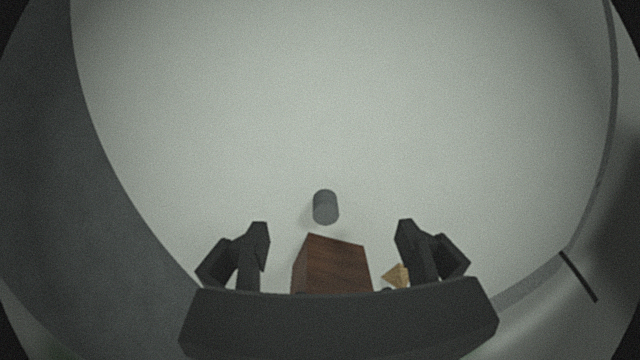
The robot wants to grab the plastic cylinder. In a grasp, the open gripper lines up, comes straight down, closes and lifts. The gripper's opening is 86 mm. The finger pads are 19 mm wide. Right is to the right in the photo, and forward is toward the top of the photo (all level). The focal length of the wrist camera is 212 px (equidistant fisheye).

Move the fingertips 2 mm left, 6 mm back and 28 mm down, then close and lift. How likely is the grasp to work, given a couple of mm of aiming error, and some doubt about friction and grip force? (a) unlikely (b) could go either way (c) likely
a

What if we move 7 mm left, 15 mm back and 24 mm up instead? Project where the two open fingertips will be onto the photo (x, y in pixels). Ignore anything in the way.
(256, 272) and (390, 270)

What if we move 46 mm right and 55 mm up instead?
(346, 306) and (486, 279)
